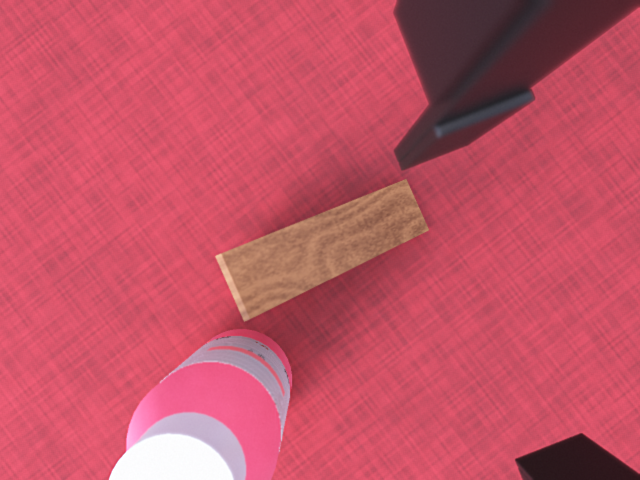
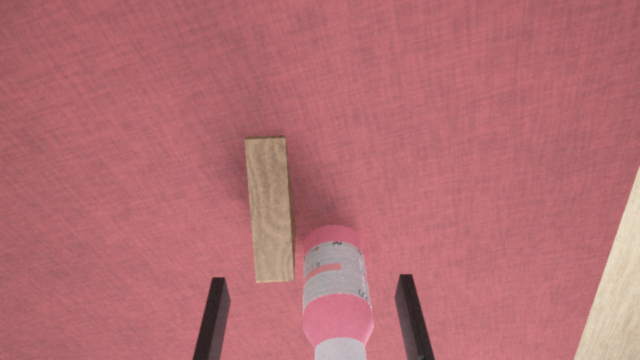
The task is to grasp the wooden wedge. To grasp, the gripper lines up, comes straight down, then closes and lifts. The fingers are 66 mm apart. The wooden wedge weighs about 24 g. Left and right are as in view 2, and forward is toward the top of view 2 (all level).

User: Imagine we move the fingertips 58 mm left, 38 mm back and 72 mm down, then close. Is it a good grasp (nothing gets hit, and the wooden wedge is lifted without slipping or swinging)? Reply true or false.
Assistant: false
